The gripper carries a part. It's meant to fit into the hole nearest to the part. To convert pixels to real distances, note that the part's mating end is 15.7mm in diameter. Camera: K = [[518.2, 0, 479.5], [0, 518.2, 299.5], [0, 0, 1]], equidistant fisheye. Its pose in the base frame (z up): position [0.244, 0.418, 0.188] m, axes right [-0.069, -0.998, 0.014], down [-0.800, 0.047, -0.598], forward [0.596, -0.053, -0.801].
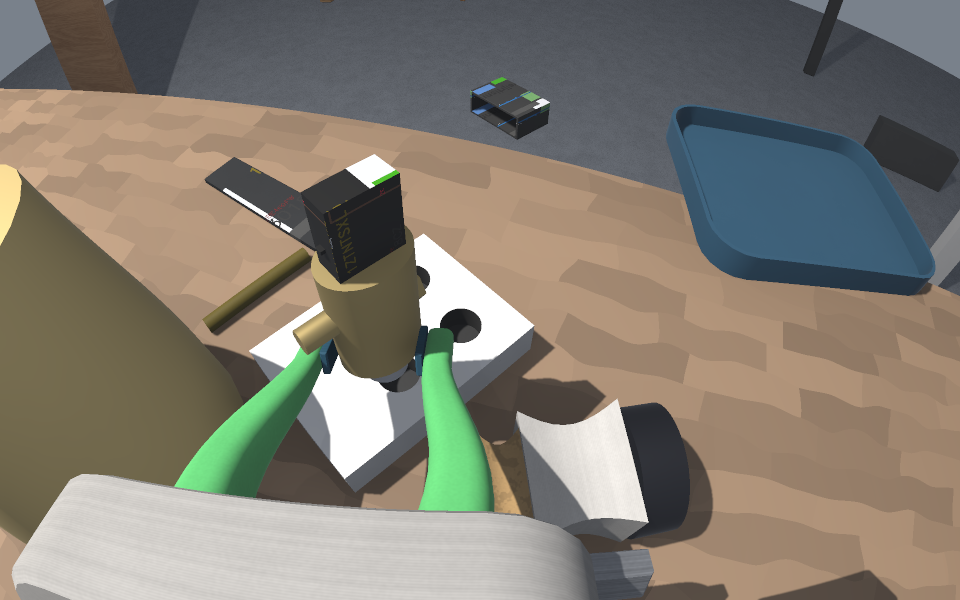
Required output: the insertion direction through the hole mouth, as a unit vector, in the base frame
[0.00, 0.00, -1.00]
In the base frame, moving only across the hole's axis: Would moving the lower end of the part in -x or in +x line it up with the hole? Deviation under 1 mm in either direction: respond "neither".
+x
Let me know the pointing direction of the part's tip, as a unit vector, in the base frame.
[-0.03, 0.03, -1.00]
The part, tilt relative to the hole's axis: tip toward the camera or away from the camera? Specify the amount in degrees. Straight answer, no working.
Toward, 1°
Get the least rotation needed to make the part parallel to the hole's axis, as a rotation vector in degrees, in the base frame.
[-1, -1, 0]
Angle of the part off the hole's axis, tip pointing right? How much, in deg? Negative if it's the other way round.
-2
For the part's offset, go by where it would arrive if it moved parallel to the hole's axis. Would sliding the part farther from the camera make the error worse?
No
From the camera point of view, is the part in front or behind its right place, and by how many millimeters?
In front, 7.6 mm
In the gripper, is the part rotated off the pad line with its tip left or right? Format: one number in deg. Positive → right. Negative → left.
-2
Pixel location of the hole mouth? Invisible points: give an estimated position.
(398, 372)
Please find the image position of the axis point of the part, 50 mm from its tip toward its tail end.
(364, 260)
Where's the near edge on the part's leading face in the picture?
(389, 381)
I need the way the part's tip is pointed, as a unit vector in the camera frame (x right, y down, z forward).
[-0.04, 0.62, 0.78]
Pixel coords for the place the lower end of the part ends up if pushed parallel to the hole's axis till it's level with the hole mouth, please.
(393, 392)
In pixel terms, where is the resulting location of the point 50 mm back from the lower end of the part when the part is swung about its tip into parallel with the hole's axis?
(358, 263)
